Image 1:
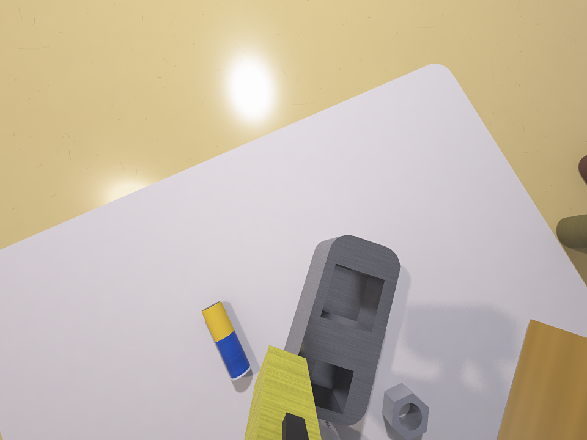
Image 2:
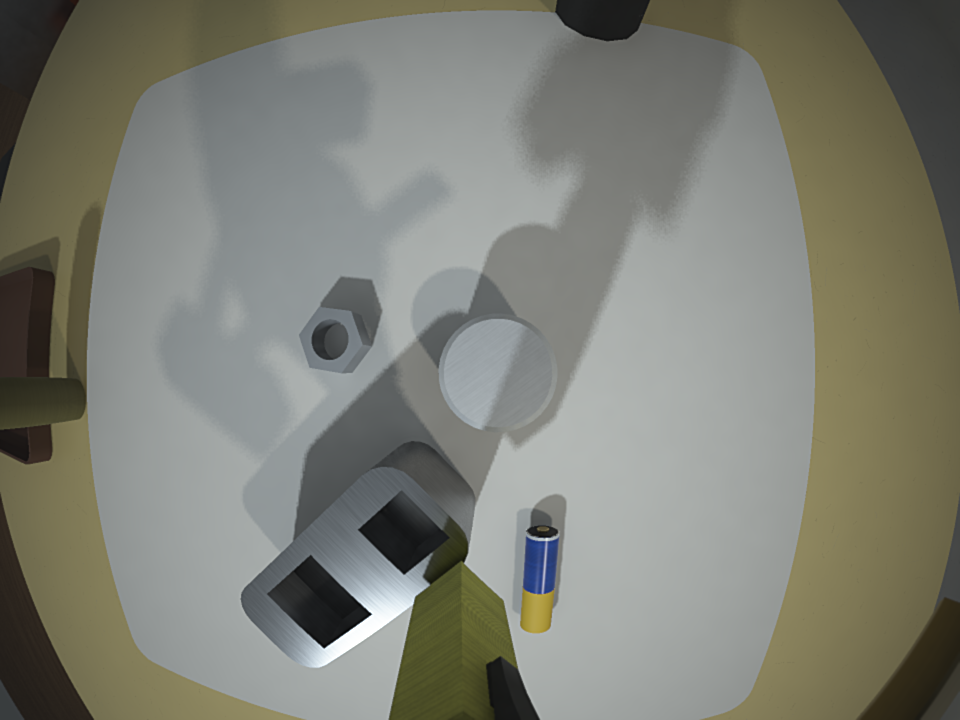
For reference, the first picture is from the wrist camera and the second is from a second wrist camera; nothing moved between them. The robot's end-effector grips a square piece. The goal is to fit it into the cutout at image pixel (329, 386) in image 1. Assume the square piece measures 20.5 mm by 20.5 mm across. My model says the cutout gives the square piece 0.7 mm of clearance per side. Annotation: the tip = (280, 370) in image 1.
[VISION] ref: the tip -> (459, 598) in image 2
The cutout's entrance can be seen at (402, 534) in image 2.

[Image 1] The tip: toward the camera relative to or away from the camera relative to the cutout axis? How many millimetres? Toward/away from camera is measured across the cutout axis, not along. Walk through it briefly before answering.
Image 1: tip at (280, 370), cutout at (329, 386)
Image 2: tip at (459, 598), cutout at (402, 534)
Let g be the gap along the axis, d the offset away from image 1's camera, and s the offset to the right in image 1
s ≈ -22.4 mm
In image 1 it looks -16.2 mm out along the axis: 0.5 g + 0.86 d + 0.13 s = -16.2
In image 2 it looks 10.5 mm out along the axis: 0.44 g - 0.86 d + 0.26 s = 10.5
Solving: g = 3.2 mm, d = -17.3 mm
Answer: Toward, 17.3 mm

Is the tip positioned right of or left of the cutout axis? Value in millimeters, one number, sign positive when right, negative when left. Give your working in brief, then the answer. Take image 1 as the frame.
Tip at (280, 370), cutout at (329, 386)
Gap along the axis ≈ 3.2 mm
Pushed straight in, it lands at (280, 367)
Its miss has a component of 42.5 px left
Scale that way ≈ 1.9 px/mm
Offset = 42.5 / 1.9 = 22.4 mm
Answer: -22.4

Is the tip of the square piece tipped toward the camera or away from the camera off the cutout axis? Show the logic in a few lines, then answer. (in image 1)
Tip at (280, 370)
30 mm back along its center line: (279, 415)
If it were straight, that would be at (283, 408)
The difference has a component of 5.2 px away from the camera
At about 2.79 px/mm, that's 5.2 / 2.79 = 1.9 mm
Its rear end leans asin(1.9 / 30) = 4° that way, so its tip points toward the camera
Answer: Toward

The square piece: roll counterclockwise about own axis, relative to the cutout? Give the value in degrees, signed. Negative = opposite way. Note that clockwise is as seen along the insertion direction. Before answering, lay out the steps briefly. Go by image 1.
Across its tip, its midline runs from (263, 364) to (298, 376)
Matched to the cutout, that would run from (262, 364) to (298, 376)
So it's rolled about 2° clockwise
Answer: -2

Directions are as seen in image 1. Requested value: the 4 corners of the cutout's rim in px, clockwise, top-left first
(316, 359), (354, 371), (343, 414), (304, 402)

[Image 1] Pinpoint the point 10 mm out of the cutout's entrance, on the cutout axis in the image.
(334, 397)

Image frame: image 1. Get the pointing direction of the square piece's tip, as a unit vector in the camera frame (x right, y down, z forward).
[-0.04, 0.07, 1.00]

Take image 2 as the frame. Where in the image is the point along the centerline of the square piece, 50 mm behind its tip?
(459, 697)

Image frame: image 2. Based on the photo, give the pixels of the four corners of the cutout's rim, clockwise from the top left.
(357, 529), (401, 489), (450, 537), (404, 575)

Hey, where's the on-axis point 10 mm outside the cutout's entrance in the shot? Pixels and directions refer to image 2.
(395, 546)

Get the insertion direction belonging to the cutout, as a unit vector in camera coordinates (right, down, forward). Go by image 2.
[0.04, 0.02, 1.00]

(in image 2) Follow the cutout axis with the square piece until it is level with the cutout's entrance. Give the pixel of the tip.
(460, 593)

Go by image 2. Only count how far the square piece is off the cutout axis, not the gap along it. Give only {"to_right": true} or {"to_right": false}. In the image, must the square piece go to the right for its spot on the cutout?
{"to_right": false}
